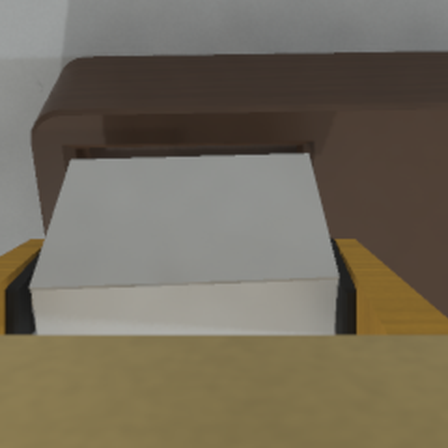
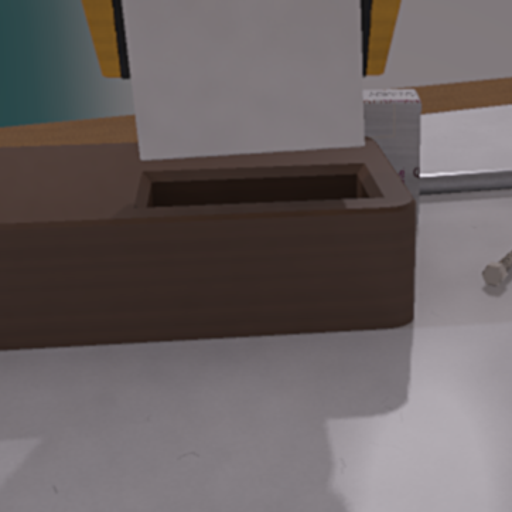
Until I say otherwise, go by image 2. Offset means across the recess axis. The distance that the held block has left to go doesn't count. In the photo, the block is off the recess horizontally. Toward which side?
The left side
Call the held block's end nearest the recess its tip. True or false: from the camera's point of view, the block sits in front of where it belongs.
True
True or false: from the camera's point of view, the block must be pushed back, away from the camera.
True
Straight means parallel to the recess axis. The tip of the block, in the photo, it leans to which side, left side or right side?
right
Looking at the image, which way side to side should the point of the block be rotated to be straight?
Left
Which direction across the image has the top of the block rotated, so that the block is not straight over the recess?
Left
